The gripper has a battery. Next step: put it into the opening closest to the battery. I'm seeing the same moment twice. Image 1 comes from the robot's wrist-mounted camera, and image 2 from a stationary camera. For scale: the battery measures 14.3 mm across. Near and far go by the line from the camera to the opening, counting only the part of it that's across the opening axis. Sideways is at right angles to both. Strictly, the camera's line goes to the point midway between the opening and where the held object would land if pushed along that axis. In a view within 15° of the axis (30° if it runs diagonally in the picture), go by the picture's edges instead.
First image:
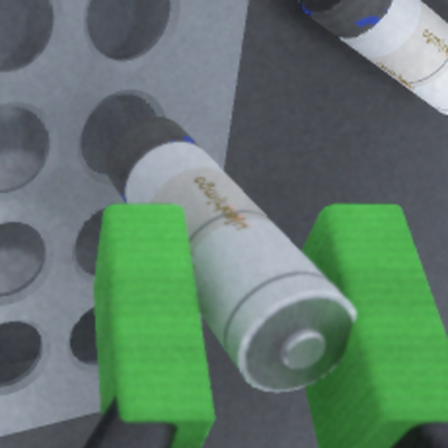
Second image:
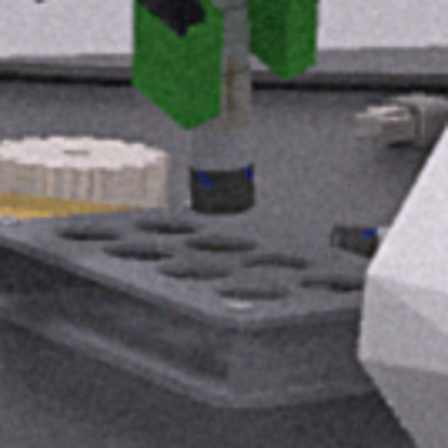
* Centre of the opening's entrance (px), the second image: [220, 244]
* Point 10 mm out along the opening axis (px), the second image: [222, 198]
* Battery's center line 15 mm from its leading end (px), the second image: [220, 140]

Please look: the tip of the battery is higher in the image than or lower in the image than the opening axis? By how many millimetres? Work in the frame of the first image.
0.0 mm

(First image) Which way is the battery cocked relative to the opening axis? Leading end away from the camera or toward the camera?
Away

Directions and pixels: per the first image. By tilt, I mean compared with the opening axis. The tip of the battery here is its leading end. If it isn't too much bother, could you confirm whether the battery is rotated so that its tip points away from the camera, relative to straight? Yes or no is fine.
Yes
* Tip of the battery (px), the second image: [223, 206]
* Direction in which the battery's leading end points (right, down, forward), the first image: [-0.21, -0.52, 0.83]
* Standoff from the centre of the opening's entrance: 8.3 mm
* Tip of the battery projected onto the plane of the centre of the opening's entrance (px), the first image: [123, 139]

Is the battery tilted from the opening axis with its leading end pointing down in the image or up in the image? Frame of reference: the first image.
Up

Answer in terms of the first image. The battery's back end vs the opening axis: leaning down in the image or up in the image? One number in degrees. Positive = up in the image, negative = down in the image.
-8
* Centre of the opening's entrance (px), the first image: [122, 138]
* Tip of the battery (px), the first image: [146, 156]
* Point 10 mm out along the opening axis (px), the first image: [151, 159]
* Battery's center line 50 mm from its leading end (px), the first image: [299, 345]
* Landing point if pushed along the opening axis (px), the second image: [221, 244]

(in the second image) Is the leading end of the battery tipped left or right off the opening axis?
Right

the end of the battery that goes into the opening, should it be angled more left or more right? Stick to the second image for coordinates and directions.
left
